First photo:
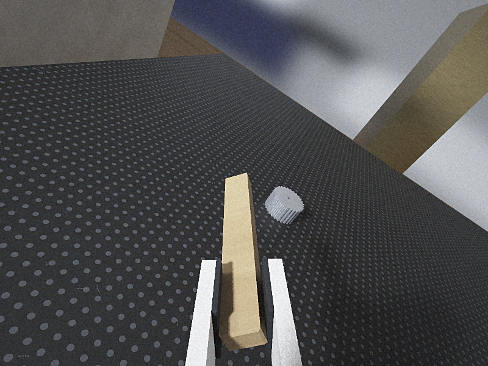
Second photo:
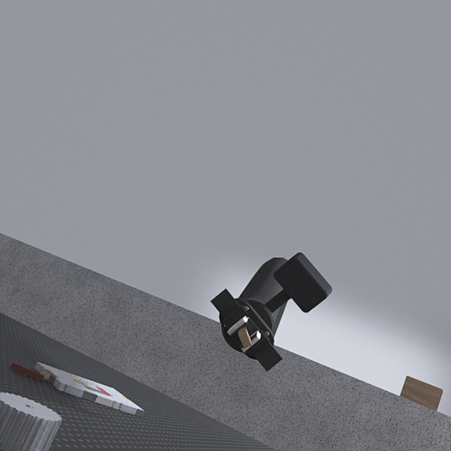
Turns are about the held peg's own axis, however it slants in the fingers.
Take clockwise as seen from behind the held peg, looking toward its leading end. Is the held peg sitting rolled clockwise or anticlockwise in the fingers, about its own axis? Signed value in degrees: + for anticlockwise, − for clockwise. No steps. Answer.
17
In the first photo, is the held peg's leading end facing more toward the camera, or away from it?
Away
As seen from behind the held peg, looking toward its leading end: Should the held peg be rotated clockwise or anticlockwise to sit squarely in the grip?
Clockwise
